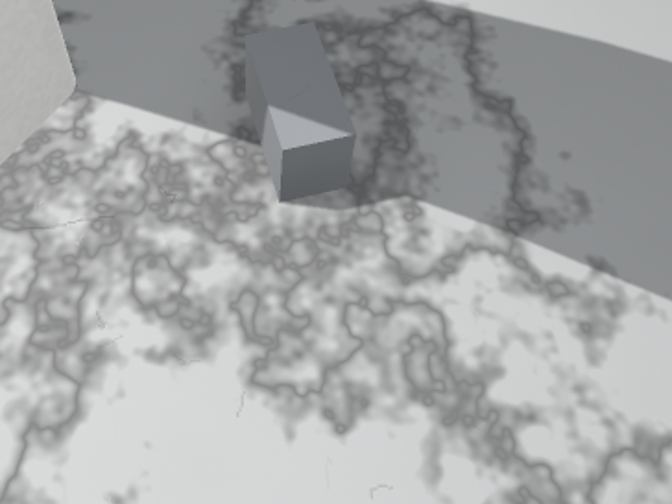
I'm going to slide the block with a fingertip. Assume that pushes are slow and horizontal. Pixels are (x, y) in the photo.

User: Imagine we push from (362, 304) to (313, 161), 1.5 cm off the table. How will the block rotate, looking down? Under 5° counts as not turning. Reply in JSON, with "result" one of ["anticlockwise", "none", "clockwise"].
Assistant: {"result": "none"}
